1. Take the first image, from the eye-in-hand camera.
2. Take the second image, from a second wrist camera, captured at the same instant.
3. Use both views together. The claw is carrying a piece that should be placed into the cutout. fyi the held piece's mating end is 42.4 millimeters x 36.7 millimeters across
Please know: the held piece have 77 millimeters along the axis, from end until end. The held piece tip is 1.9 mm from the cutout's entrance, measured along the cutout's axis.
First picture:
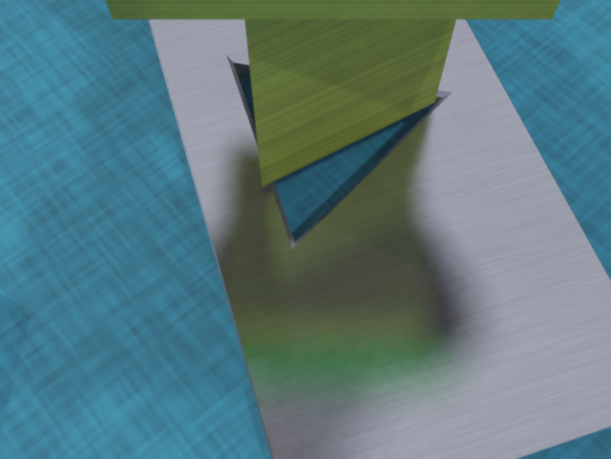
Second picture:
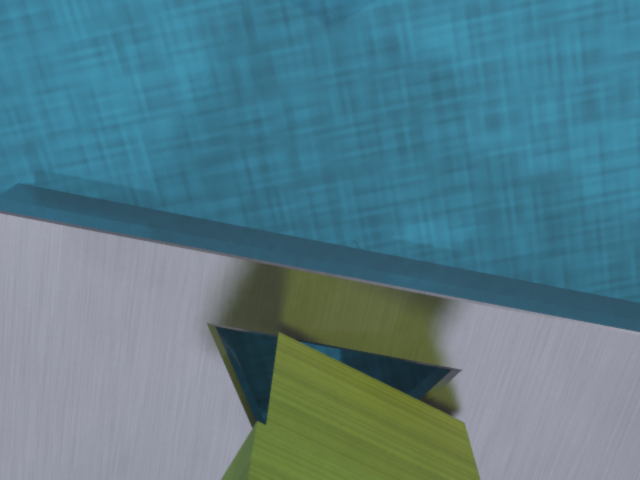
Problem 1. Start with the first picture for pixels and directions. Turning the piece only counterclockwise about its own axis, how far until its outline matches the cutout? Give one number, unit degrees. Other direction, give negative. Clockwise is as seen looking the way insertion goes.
17

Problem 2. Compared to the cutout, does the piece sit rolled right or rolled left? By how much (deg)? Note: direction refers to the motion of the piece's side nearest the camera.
left, 17°

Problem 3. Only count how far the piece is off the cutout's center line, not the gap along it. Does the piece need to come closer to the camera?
Yes.
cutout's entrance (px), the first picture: (323, 126)
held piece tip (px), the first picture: (321, 102)
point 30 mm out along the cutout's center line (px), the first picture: (325, 27)
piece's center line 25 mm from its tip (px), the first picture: (324, 18)
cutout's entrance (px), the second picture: (320, 409)
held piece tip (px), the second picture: (343, 423)
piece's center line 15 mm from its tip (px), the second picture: (344, 472)
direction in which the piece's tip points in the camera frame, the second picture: [0.01, -0.37, 0.93]
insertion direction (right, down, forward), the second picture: [0.01, -0.35, 0.94]
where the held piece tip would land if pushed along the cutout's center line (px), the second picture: (343, 418)
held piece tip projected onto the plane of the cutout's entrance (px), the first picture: (321, 107)

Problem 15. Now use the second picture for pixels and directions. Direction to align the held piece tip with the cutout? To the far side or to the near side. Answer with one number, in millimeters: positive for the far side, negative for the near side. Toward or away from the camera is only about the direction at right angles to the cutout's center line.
-2.1

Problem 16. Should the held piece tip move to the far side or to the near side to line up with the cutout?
near side
